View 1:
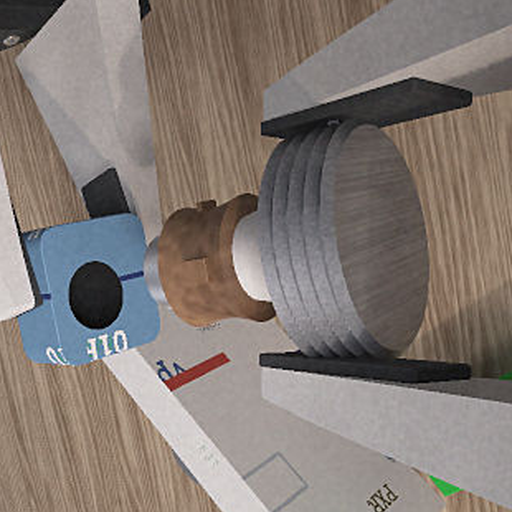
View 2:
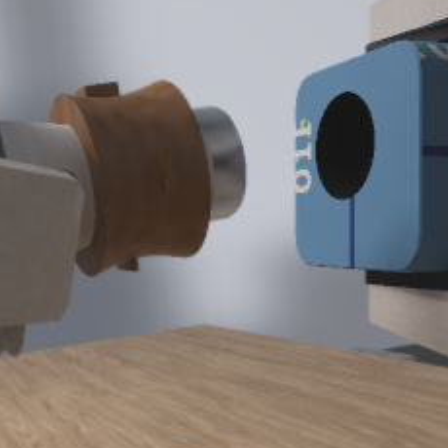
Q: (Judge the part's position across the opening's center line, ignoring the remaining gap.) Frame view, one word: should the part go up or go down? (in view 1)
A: down
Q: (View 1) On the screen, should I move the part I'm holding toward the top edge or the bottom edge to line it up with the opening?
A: bottom
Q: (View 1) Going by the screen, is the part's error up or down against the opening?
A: The error is up on the screen.
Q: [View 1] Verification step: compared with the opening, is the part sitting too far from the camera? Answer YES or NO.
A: YES
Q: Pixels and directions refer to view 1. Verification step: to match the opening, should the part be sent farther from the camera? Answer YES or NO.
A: NO
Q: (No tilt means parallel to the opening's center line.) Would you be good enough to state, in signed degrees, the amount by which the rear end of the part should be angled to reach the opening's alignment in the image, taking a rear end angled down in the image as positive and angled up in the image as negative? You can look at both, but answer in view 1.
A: +3°
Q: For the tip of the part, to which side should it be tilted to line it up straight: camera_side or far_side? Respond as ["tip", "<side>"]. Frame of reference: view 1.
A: ["tip", "far_side"]
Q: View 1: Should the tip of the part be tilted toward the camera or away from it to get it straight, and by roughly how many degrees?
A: Away from the camera, 10°
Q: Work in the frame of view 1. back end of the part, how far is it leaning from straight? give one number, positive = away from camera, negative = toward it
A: +10°
